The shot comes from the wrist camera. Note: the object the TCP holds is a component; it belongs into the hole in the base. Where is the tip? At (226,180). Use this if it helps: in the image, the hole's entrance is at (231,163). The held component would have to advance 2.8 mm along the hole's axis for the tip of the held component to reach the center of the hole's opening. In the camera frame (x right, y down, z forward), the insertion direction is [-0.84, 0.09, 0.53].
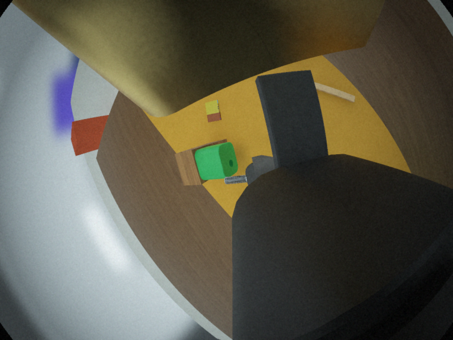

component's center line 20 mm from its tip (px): (243,178)
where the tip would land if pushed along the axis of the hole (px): (223,180)
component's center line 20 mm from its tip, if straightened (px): (243,179)
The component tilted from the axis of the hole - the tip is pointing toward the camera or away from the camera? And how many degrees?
toward, 3.9°
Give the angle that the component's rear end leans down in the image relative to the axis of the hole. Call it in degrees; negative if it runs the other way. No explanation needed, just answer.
-1.0
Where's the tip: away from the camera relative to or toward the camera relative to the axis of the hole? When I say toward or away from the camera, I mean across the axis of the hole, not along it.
toward
